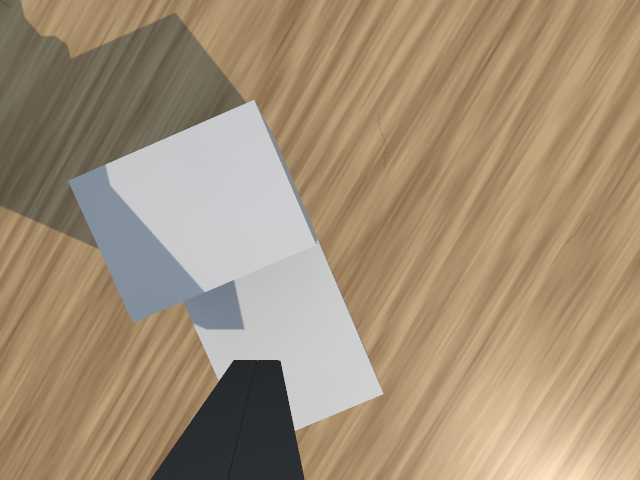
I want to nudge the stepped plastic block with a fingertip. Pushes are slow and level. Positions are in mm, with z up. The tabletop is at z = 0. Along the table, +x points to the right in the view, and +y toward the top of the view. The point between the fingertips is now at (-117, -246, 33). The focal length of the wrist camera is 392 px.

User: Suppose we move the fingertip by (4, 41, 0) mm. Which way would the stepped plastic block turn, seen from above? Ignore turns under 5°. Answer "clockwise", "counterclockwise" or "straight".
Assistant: counterclockwise

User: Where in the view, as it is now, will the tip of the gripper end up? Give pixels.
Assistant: (272, 233)
